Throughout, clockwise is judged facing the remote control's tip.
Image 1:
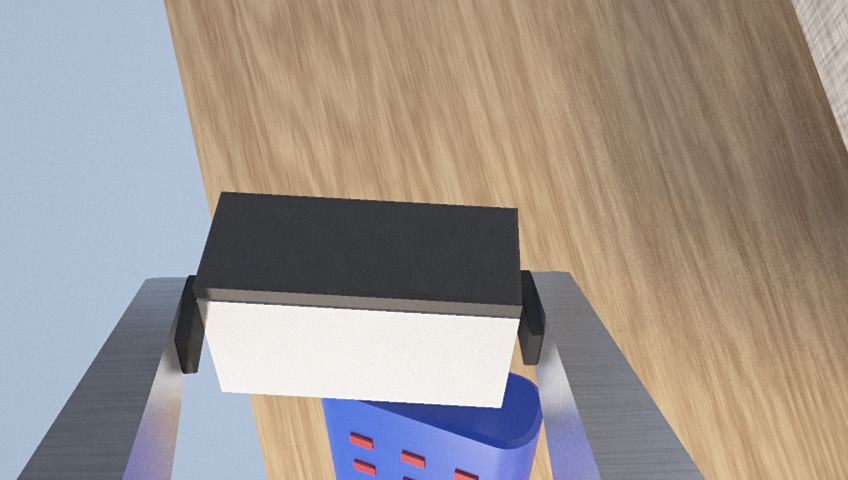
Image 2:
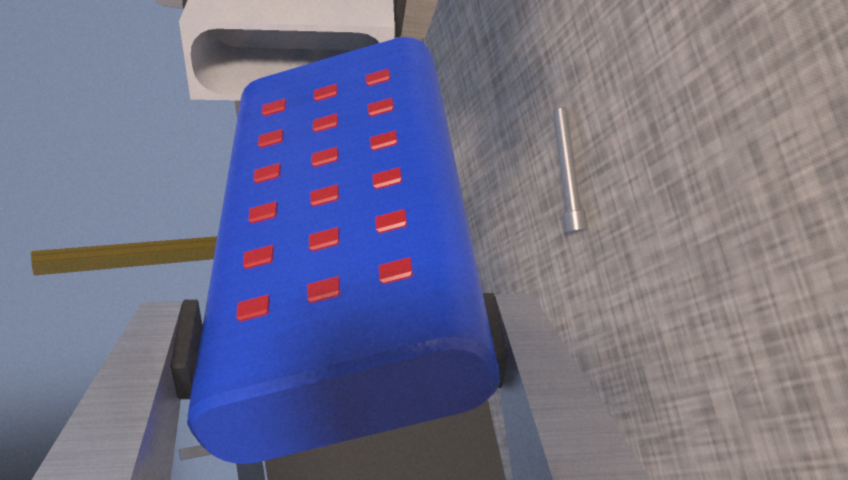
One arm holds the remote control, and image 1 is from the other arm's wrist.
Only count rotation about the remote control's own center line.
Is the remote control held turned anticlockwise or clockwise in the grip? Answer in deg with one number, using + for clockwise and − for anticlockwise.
18

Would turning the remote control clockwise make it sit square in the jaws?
No
